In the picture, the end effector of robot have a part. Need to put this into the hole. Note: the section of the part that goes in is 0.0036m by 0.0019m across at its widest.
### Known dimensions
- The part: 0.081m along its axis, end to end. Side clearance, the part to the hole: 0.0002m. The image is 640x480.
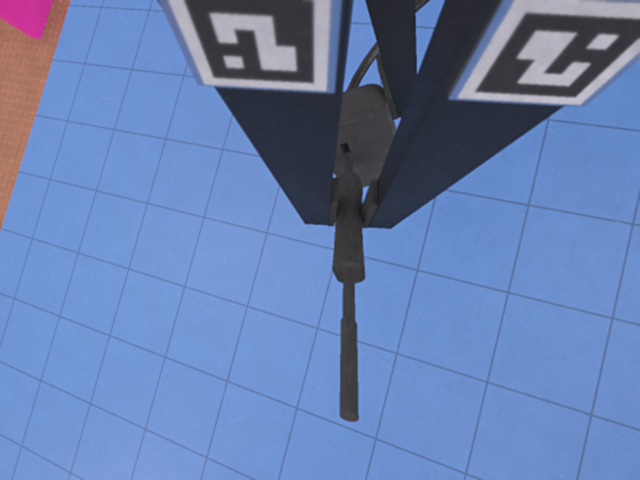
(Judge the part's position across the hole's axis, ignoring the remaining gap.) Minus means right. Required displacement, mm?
1.1 mm
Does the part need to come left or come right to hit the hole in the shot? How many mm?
Left, 1.1 mm
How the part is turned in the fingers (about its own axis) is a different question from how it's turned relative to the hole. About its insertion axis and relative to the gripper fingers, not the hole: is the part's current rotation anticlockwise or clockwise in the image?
anticlockwise
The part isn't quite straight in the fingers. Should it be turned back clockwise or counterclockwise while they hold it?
It should be turned back clockwise, 19 degrees.
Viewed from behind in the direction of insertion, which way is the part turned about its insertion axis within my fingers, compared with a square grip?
Anticlockwise
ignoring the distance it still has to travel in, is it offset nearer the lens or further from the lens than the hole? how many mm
further from the lens, 3.0 mm
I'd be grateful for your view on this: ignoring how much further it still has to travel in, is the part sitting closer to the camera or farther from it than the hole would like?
farther
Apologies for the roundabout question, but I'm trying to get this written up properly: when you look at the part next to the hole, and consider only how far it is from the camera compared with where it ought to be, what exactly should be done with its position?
Move it closer to the camera
